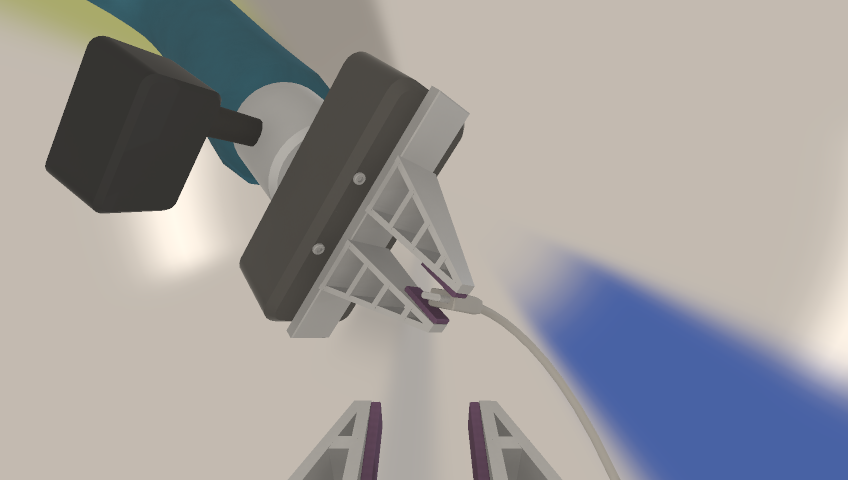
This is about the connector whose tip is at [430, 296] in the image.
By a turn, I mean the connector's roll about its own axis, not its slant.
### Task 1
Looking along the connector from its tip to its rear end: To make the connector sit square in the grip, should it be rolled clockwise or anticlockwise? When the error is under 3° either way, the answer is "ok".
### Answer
Clockwise
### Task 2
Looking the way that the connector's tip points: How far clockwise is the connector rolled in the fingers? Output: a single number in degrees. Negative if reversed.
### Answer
31
